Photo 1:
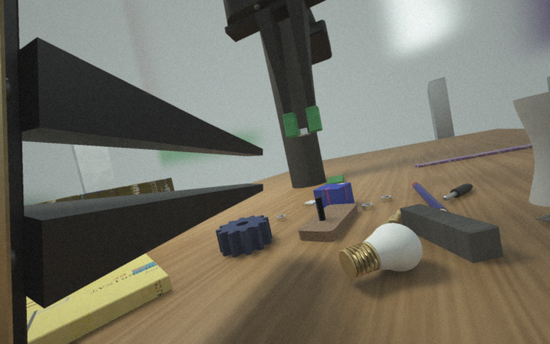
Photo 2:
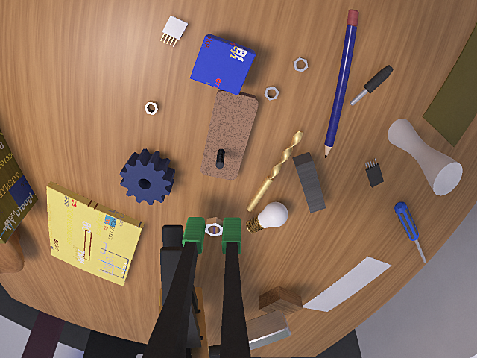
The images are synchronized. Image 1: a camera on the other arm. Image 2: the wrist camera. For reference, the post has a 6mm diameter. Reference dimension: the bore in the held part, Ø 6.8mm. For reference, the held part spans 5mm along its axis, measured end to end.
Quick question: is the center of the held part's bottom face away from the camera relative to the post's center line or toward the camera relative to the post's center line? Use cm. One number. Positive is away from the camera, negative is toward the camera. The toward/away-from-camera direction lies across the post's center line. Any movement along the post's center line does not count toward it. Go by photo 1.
-0.47

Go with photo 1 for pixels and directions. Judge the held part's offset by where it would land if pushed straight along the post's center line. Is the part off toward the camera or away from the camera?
toward the camera

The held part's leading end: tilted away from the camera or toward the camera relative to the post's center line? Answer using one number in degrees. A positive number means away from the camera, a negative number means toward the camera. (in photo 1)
0

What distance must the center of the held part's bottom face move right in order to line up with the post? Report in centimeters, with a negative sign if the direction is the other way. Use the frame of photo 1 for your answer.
+0.09
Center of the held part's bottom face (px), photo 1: (304, 135)
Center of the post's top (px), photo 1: (318, 197)
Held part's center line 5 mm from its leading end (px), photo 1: (303, 129)
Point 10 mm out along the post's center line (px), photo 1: (315, 185)
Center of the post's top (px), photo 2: (219, 165)
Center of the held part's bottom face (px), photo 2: (214, 223)
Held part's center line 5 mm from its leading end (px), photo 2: (214, 229)
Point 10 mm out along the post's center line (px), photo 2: (218, 173)
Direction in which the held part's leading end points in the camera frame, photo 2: [0.00, -0.57, 0.82]
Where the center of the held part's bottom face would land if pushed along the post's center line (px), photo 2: (220, 171)
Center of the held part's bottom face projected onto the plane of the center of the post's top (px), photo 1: (317, 198)

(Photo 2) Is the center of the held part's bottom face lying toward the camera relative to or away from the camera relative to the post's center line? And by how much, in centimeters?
Away, 0.47 cm

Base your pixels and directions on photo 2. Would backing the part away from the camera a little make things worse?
Yes
